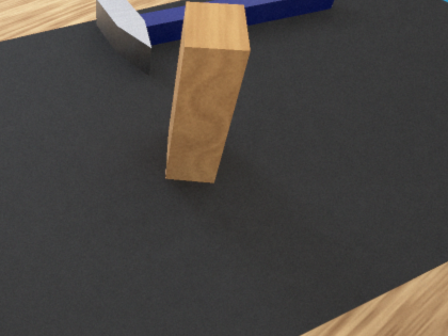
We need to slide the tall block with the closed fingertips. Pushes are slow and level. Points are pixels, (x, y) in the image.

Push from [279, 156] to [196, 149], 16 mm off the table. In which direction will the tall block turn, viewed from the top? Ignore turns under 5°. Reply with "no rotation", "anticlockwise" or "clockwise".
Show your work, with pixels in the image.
In the image, it goes mostly left.
The center of mass is at [201, 99]. Projected to the push's height, it's at [193, 138].
The push's line passes below the center of mass.
Pushing left, below the center of mass, turns it clockwise.
Answer: clockwise
